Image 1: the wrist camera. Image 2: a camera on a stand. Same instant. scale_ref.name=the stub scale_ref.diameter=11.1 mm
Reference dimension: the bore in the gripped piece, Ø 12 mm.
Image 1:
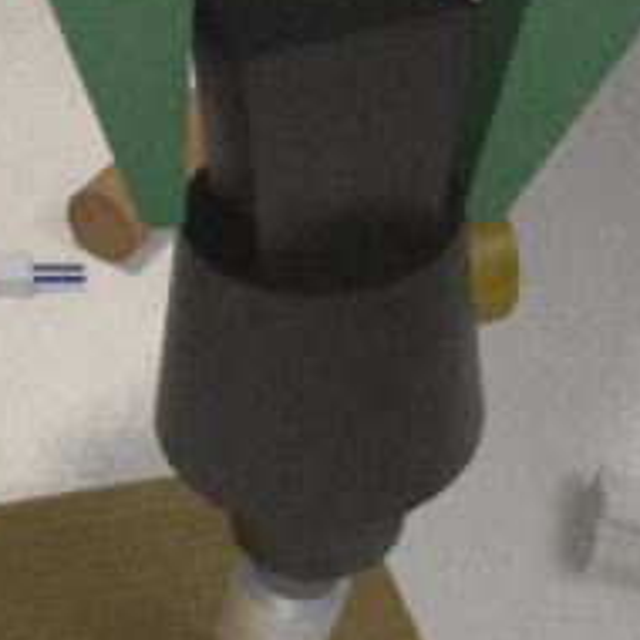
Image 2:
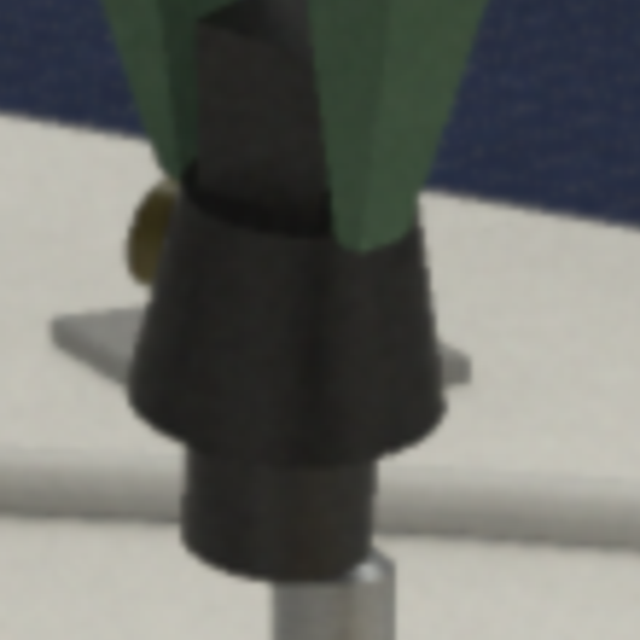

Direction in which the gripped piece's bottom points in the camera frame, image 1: [0.08, 0.61, 0.79]

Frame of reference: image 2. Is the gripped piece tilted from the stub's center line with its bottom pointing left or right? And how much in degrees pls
Left, 4°

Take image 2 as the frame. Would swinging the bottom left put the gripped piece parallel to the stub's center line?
No
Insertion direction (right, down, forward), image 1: [-0.12, 0.56, 0.82]
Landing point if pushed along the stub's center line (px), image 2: (276, 559)
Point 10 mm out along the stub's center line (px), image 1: (318, 497)
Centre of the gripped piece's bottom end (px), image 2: (276, 540)

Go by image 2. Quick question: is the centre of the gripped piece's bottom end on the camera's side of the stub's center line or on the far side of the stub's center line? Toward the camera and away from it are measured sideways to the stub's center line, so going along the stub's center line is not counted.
Camera's side

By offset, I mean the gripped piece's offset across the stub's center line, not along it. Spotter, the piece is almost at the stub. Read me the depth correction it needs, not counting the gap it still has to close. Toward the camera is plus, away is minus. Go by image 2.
-1 mm
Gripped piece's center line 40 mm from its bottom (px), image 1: (321, 126)

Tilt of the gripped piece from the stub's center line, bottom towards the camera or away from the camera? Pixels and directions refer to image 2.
Away

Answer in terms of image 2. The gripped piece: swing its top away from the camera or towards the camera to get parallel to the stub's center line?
Away
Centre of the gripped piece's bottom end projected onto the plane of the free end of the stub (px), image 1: (311, 523)
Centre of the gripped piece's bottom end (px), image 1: (315, 512)
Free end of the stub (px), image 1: (296, 562)
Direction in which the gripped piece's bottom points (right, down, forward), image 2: [-0.05, 0.88, 0.48]
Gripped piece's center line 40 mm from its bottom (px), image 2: (303, 123)
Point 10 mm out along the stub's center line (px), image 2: (331, 444)
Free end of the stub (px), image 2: (332, 554)
